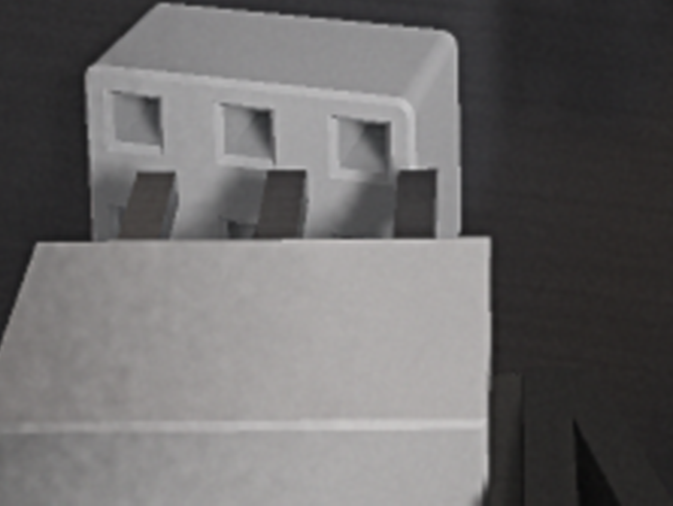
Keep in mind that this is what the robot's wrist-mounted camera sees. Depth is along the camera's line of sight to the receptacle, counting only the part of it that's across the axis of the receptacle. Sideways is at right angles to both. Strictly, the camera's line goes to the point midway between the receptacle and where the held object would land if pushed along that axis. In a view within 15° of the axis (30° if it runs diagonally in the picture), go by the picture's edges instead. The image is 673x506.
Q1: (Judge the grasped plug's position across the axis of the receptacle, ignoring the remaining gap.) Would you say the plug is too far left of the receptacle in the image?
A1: No
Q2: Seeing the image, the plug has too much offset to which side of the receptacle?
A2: The right
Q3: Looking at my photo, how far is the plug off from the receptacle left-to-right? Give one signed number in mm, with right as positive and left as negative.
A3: +4.0 mm
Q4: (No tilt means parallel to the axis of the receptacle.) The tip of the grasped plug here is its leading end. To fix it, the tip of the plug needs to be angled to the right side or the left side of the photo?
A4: It needs to be angled to the right side.
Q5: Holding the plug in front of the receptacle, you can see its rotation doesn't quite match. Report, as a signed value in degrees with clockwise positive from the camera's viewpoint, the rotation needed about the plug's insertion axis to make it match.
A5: -2 degrees
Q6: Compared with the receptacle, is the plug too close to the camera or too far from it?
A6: Too close
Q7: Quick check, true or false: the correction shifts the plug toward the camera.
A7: False
